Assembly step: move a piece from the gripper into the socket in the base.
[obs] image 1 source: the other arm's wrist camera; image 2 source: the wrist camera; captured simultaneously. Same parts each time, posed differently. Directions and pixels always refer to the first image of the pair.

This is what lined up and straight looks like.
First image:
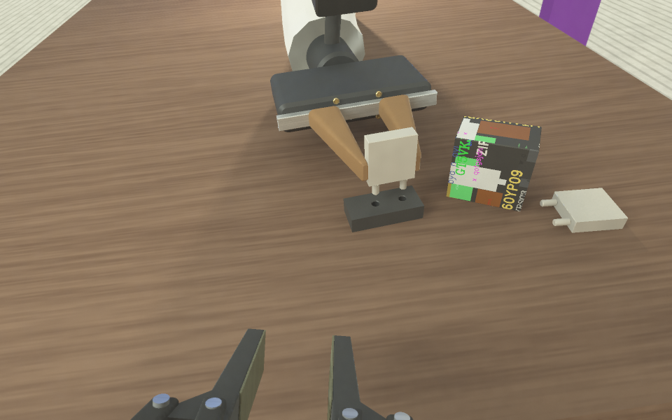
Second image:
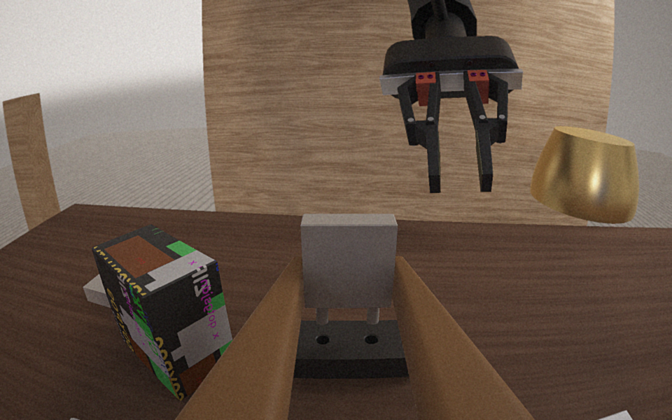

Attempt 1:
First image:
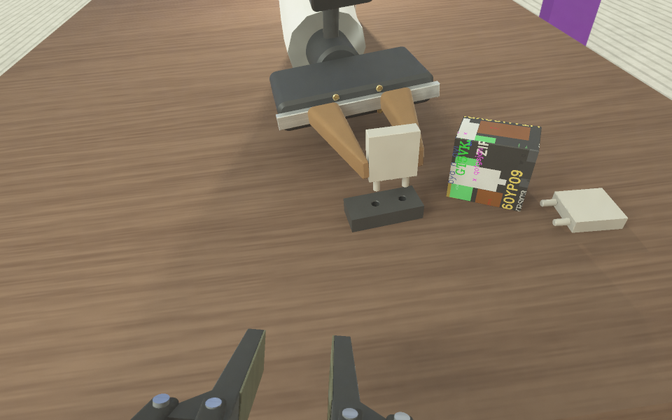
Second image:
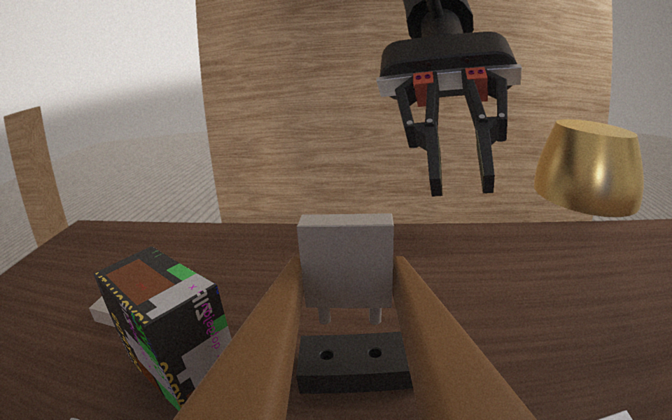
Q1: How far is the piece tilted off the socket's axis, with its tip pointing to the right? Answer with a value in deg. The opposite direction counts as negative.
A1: 0

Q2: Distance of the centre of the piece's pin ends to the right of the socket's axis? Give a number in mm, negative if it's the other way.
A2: 1

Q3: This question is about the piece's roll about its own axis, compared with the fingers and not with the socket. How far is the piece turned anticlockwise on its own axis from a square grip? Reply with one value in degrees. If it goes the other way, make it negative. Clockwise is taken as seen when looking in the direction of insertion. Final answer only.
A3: -4

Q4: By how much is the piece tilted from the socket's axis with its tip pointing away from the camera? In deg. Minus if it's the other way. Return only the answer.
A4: 0

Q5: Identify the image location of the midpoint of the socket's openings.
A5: (388, 200)

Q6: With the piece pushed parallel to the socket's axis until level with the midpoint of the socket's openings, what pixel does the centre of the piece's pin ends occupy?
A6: (390, 203)

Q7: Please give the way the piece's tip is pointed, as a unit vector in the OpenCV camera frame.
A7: [0.06, 0.75, 0.66]

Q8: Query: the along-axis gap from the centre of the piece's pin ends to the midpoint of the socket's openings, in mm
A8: 14 mm

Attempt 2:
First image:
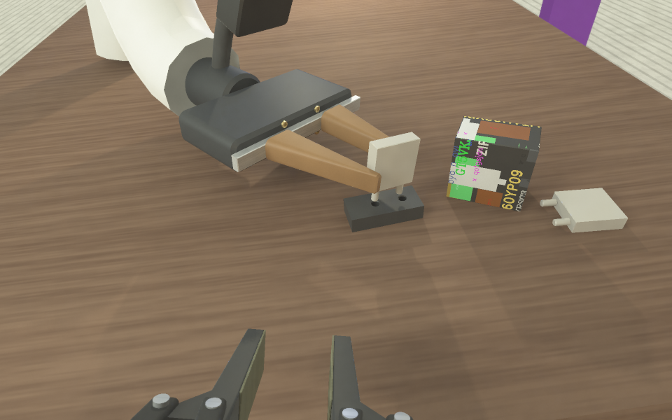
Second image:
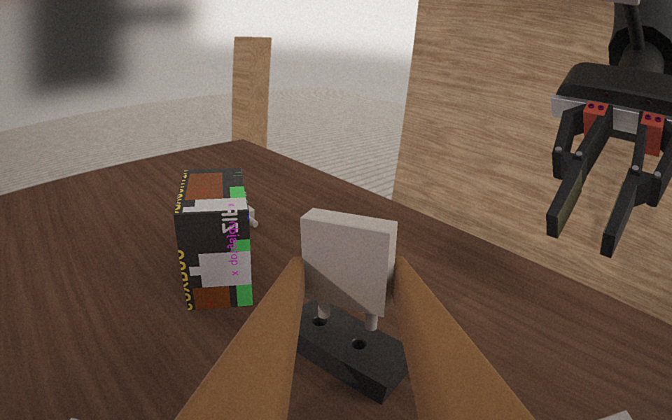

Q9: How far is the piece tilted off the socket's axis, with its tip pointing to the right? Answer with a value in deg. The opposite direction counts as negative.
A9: -6

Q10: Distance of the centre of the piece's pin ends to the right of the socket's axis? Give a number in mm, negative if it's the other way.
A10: -2

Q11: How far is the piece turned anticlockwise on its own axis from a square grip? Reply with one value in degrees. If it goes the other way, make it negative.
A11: -23

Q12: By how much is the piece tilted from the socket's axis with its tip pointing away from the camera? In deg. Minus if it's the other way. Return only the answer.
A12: -2

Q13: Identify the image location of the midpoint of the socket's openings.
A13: (388, 200)

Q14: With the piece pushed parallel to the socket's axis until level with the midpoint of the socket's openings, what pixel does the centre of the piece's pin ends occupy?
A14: (386, 202)

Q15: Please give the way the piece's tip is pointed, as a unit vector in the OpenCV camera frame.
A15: [-0.04, 0.77, 0.64]

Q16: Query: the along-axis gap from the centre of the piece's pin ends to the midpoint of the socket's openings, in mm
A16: 6 mm

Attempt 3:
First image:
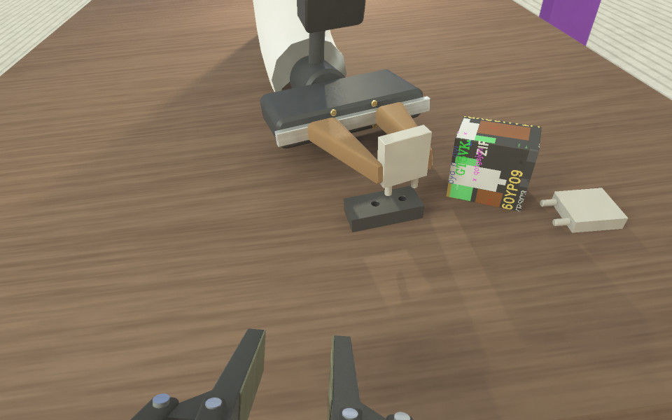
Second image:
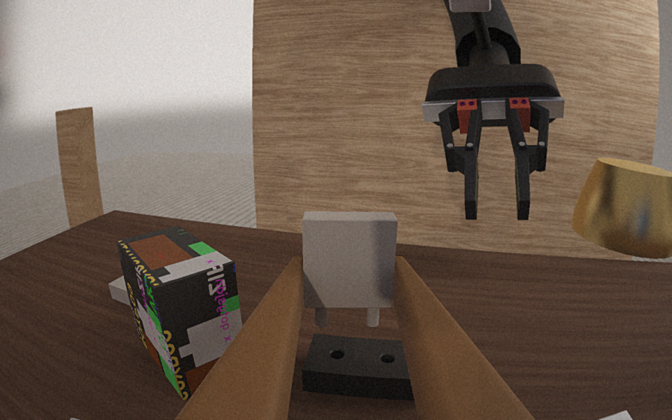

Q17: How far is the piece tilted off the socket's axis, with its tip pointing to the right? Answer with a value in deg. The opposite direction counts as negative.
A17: 0

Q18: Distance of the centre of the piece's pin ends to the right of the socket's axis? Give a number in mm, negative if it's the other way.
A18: 8

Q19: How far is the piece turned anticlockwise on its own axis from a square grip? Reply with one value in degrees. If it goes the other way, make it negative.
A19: 1

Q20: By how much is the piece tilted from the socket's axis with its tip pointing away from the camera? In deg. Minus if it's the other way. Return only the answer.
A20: 1

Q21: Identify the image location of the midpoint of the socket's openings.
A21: (388, 200)

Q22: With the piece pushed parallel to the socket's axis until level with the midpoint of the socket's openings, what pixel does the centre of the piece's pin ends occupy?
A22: (400, 203)

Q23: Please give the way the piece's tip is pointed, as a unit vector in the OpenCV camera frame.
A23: [0.05, 0.74, 0.67]

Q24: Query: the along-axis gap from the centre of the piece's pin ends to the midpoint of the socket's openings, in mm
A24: 11 mm
